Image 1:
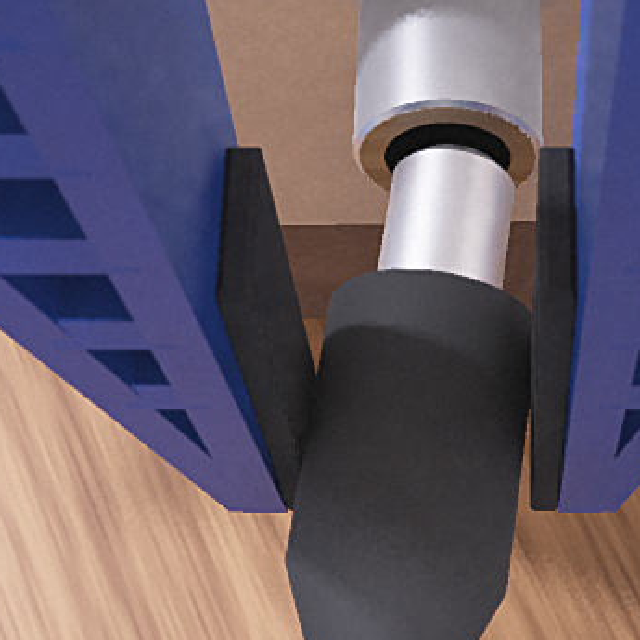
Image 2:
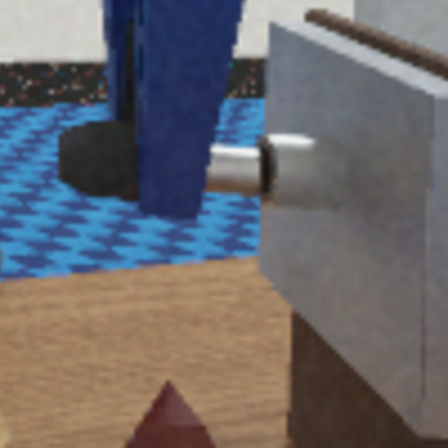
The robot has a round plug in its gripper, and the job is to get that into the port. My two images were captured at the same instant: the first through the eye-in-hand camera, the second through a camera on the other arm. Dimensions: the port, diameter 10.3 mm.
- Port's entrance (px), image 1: (447, 158)
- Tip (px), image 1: (456, 168)
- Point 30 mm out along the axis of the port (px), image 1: (443, 502)
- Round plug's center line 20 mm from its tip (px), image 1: (423, 389)
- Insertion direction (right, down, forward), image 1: [0.00, -0.94, 0.35]
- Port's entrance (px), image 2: (263, 169)
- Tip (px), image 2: (261, 173)
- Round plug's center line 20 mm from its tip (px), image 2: (165, 165)
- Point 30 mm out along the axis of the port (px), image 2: (122, 161)
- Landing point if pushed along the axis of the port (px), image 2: (264, 173)
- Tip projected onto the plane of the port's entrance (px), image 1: (456, 162)
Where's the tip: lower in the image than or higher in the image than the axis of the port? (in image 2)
Lower
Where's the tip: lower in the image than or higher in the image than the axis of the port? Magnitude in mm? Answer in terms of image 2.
0.8 mm lower
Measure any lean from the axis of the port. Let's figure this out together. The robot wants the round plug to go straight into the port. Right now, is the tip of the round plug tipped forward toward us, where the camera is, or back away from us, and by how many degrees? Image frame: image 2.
Forward toward us, 6 degrees.
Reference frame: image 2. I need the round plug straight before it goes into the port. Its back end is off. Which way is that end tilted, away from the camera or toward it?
Away from the camera.
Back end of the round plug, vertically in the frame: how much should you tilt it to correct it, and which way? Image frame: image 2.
2°, down
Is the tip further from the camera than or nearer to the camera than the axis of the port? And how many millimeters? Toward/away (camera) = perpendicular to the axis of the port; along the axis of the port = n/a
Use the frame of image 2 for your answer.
0.5 mm nearer
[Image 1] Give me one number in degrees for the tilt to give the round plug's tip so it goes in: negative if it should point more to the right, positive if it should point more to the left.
+7°
